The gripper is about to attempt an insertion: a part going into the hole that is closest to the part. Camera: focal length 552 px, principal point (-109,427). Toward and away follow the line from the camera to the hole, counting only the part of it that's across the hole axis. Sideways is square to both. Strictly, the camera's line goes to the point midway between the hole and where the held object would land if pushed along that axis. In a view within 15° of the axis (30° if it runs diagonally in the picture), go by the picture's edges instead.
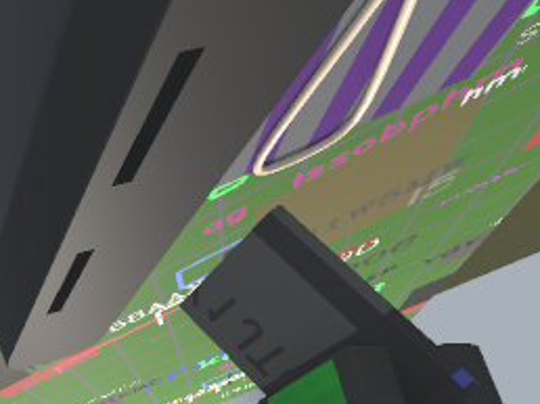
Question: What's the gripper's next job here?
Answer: Tilt the part's back end 12.7° left and 13.5° to the near side, pivoting on its leading end. Shift the part 1.2 mm right and 0.9 mm to the near side. Then slide it straight in.
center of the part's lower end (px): (222,261)
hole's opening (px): (152,125)
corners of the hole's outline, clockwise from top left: (179,52), (205,46), (131,181), (111,186)
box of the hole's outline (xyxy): [111, 46, 205, 186]
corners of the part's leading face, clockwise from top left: (269,211), (280,203), (187,299), (178,305)
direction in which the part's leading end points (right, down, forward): [-0.57, -0.78, 0.25]
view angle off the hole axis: 56.5°
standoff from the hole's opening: 27.0 mm
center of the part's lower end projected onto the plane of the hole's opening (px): (146,133)
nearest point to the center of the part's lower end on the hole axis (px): (229,255)
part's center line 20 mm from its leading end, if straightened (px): (289,374)
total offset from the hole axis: 1.5 mm
